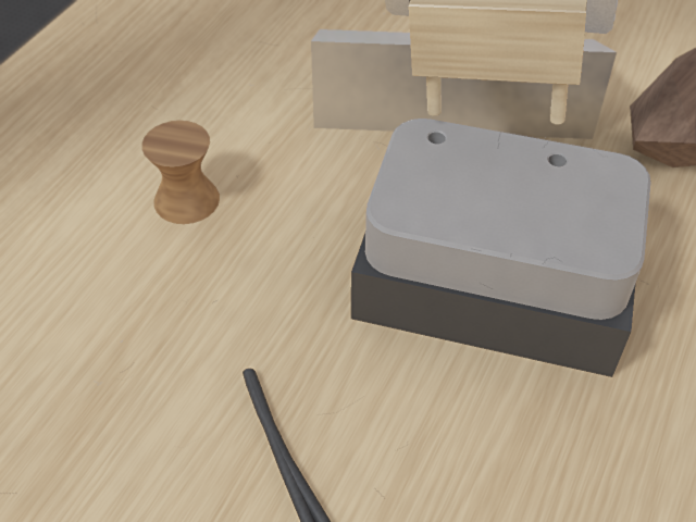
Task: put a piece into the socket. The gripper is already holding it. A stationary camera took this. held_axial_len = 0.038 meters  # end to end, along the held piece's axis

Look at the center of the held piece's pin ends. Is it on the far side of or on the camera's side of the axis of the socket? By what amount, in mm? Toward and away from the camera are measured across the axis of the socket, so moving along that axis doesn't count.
6.4 mm to the far side
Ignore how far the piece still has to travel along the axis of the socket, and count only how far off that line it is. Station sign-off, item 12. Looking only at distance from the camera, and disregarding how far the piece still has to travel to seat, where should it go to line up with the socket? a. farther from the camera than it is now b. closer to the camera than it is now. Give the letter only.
b
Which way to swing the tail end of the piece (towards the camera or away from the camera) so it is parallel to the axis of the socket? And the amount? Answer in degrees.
3° towards
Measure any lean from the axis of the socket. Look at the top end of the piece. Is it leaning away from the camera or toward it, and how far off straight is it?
Away from the camera, 3 degrees
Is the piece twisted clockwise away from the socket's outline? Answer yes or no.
No
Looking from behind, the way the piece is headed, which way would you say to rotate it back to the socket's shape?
Clockwise.
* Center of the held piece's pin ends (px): (495, 117)
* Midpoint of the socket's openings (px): (496, 148)
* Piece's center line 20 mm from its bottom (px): (496, 58)
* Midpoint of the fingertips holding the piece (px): (497, 20)
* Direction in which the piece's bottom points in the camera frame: [0.10, 0.70, 0.71]
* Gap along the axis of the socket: 5.9 mm
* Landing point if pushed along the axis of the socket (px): (492, 132)
